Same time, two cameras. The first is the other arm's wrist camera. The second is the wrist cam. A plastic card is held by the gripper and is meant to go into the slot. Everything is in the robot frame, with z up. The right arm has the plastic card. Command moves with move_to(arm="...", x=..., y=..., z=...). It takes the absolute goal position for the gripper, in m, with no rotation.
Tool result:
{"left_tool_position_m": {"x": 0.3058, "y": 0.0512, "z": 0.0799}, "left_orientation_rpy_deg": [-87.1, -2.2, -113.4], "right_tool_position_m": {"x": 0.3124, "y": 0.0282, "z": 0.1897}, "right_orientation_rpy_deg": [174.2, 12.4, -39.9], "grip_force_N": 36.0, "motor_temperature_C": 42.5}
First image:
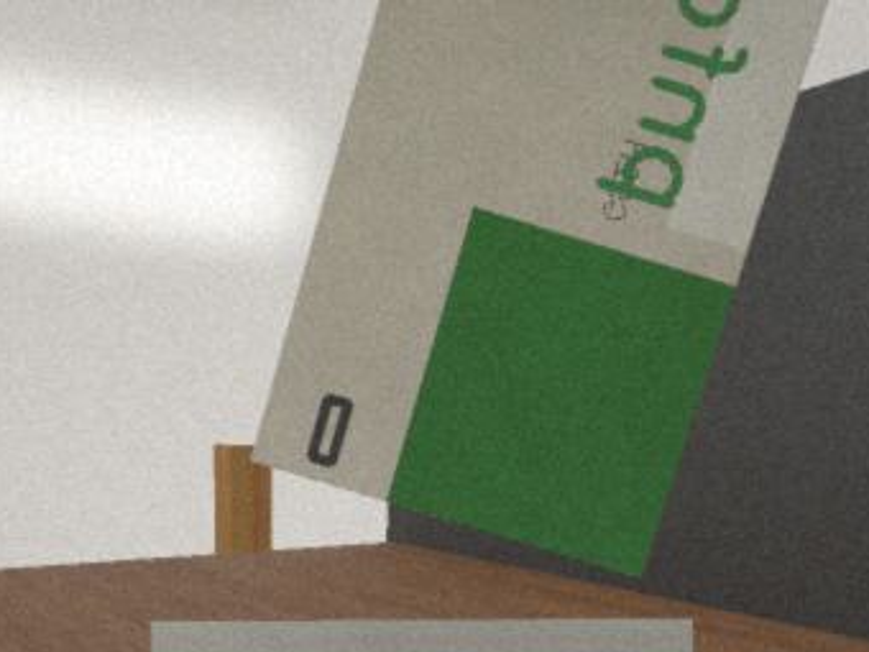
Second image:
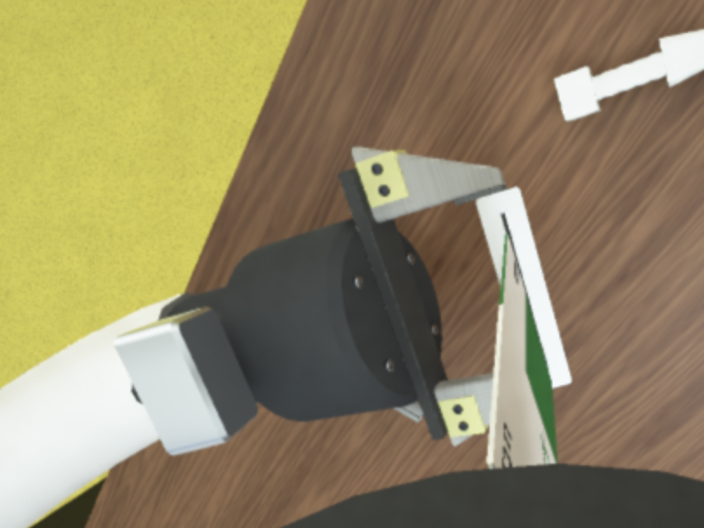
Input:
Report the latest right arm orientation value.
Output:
[174.2, 12.4, -39.9]
